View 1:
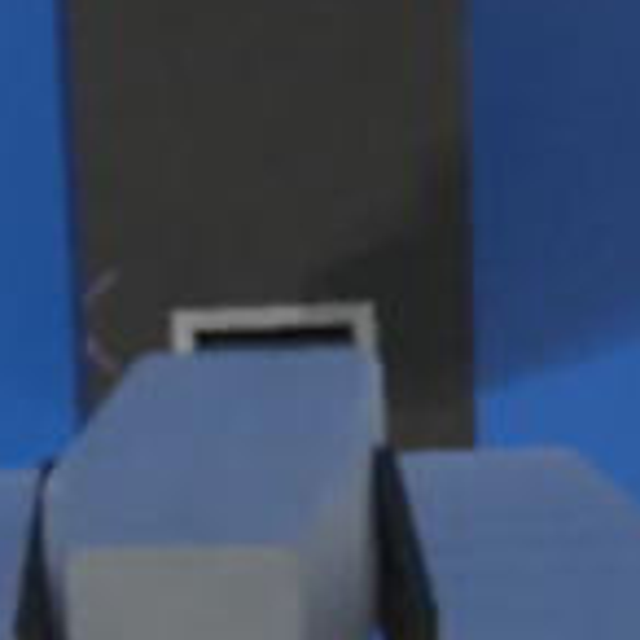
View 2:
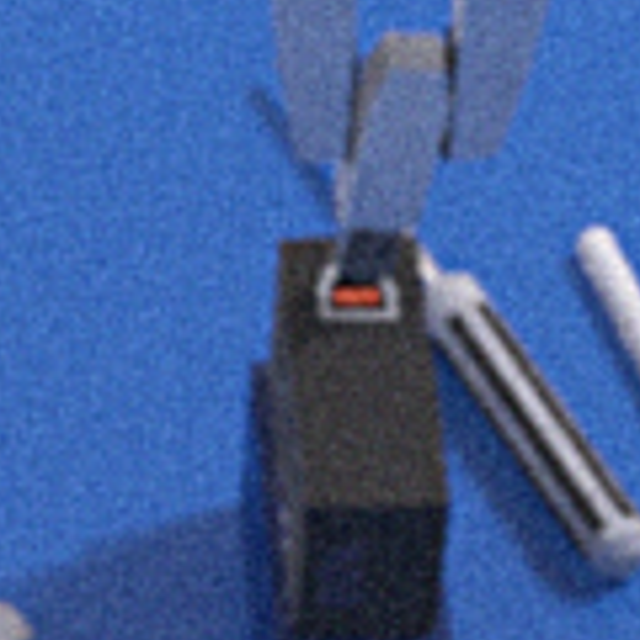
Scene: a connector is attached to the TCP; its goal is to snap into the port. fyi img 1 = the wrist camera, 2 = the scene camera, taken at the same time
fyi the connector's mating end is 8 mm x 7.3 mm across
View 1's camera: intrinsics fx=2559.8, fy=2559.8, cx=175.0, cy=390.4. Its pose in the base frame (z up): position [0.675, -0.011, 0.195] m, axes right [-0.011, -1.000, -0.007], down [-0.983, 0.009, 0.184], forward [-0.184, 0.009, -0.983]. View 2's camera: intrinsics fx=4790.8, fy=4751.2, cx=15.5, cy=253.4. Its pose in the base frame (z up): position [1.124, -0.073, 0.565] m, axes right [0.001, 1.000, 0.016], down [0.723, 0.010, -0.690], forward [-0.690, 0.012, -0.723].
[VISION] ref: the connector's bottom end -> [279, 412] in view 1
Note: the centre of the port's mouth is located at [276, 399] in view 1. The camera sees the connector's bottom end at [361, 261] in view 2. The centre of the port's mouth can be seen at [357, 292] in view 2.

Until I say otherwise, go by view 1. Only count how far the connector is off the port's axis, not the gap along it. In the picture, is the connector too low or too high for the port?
It's too high in the picture.
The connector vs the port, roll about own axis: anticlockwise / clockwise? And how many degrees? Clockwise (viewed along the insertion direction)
0°
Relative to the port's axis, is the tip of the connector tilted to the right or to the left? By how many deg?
6° right
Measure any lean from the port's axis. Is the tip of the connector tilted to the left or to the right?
The tip is tilted to the right.
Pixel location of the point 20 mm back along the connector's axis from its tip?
[243, 502]
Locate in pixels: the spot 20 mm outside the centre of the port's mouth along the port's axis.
[290, 482]
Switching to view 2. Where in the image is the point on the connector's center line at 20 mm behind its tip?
[386, 165]
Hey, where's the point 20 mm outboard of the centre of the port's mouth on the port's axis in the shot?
[366, 196]
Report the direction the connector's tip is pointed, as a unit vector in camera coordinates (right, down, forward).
[-0.12, 0.68, 0.72]
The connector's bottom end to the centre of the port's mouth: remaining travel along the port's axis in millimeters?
7.2 mm
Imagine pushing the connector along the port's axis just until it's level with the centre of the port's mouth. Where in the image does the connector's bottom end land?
[357, 295]
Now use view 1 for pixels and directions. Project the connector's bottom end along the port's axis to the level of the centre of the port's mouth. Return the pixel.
[275, 386]
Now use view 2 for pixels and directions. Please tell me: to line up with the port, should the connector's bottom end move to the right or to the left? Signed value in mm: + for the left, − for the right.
0.1
